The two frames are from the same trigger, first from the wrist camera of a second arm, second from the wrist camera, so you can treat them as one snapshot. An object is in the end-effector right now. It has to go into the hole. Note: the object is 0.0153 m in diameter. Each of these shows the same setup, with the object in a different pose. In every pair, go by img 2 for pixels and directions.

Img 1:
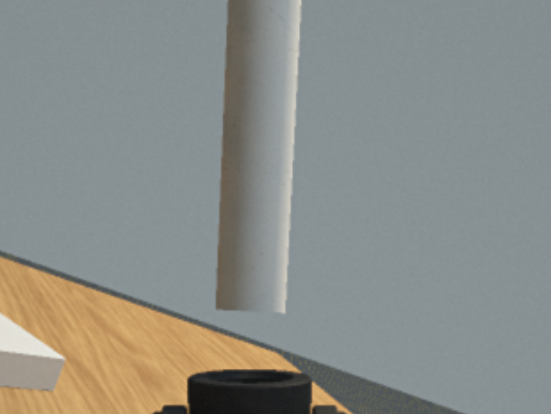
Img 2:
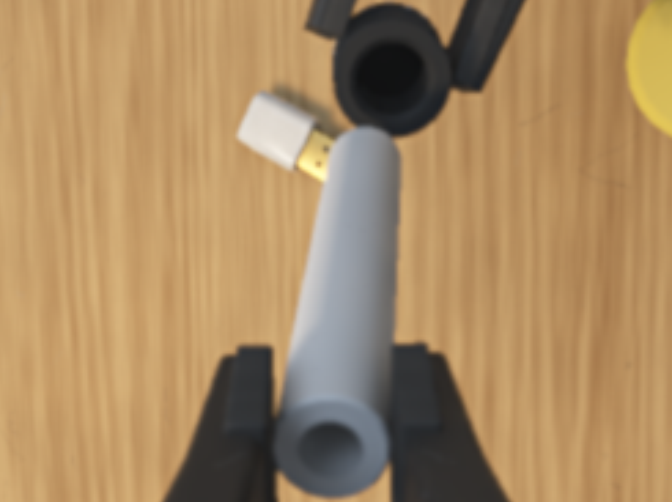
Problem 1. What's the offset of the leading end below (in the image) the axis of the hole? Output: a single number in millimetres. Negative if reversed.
14.6
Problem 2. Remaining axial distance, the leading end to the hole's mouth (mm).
12.3 mm

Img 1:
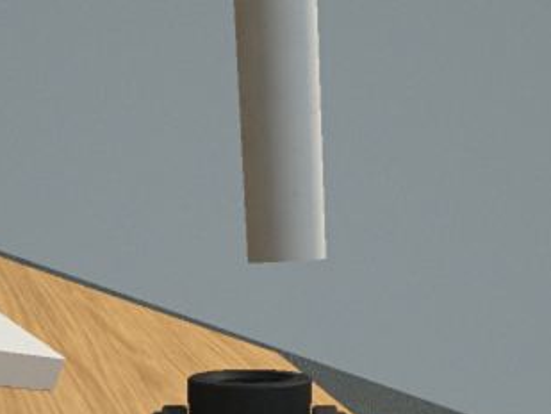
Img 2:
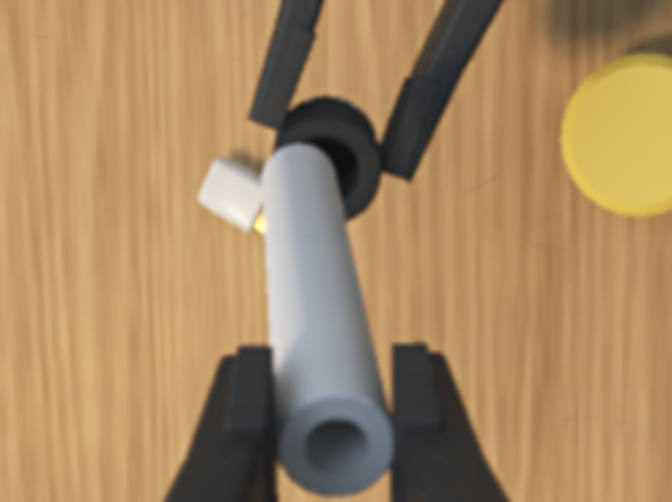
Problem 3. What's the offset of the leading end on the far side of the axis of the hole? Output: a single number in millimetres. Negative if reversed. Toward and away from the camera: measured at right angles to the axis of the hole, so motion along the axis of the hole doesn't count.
-5.0
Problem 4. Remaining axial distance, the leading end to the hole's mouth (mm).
23.3 mm

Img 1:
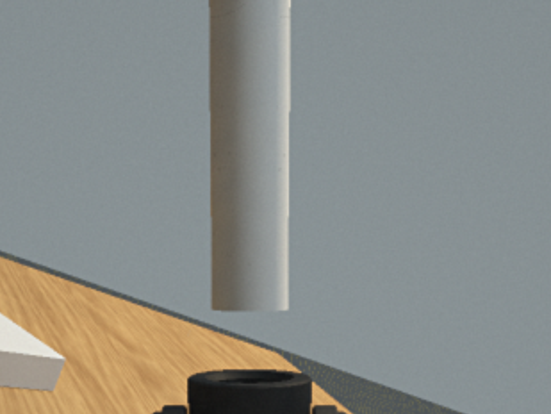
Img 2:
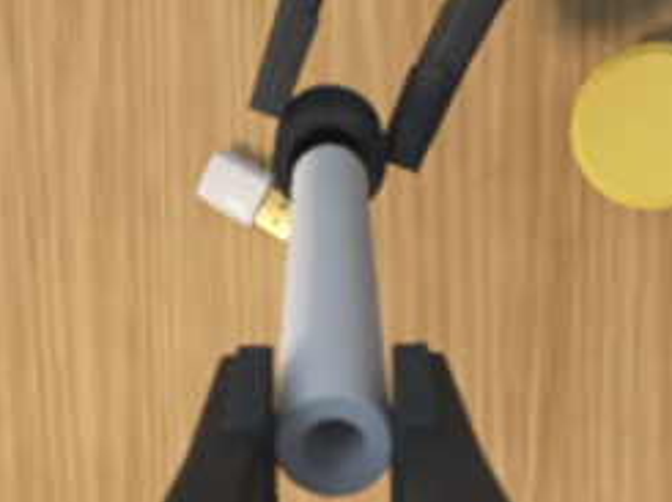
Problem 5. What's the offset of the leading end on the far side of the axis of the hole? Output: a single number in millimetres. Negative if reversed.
0.0
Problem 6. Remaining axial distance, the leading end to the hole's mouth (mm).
13.7 mm

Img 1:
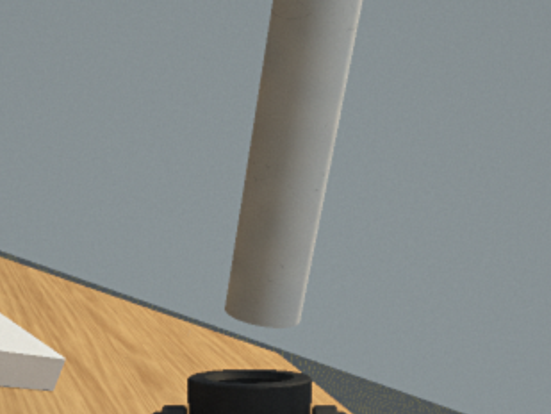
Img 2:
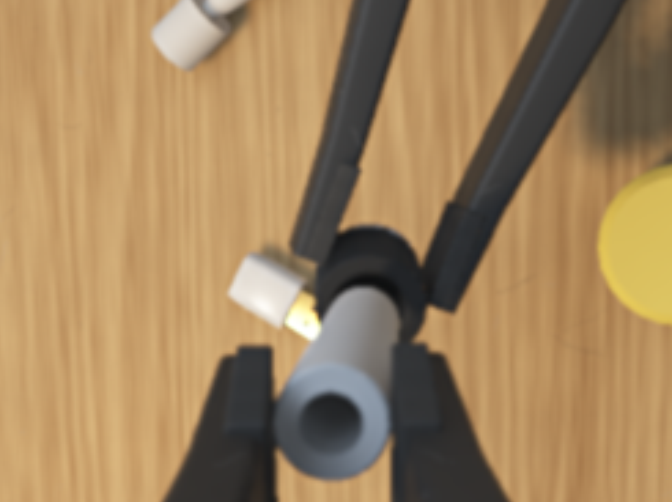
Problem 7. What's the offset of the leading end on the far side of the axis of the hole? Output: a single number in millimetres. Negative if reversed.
-1.8
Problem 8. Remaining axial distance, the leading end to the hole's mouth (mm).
12.6 mm

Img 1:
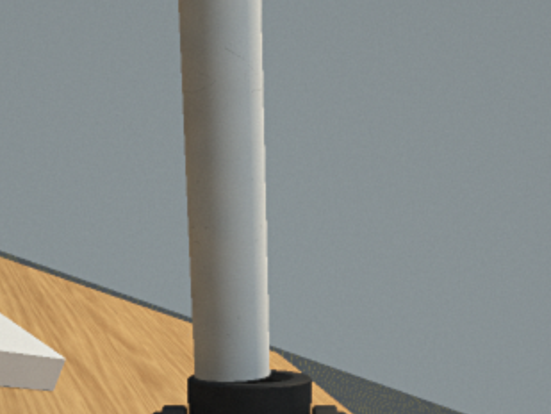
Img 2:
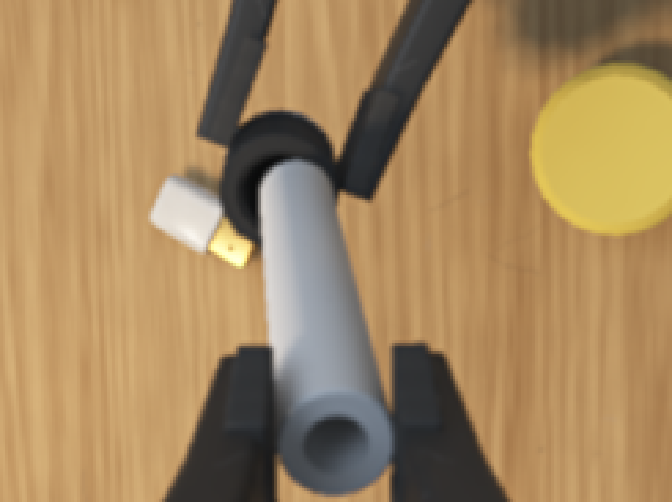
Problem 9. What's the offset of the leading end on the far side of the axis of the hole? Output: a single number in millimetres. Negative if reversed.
0.5
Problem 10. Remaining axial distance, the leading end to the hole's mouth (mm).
0.5 mm

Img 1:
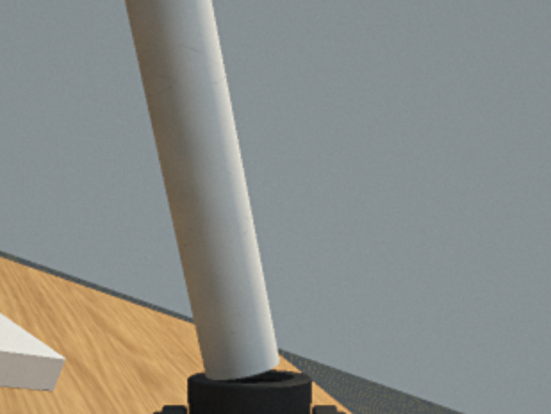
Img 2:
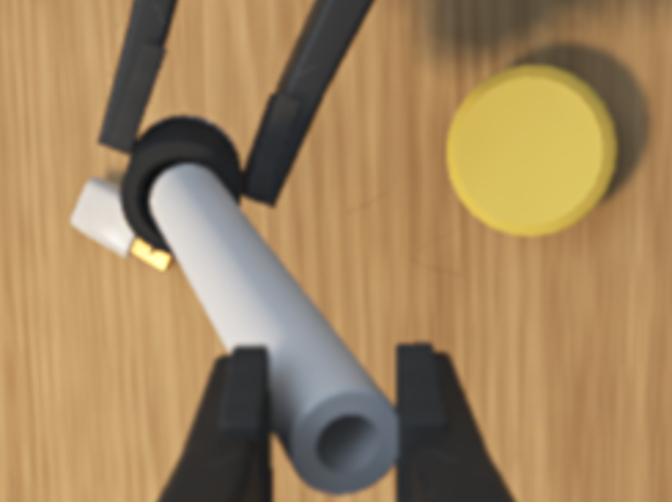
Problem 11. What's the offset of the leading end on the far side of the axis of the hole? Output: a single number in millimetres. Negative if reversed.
-0.6
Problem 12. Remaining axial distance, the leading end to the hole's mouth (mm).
1.8 mm
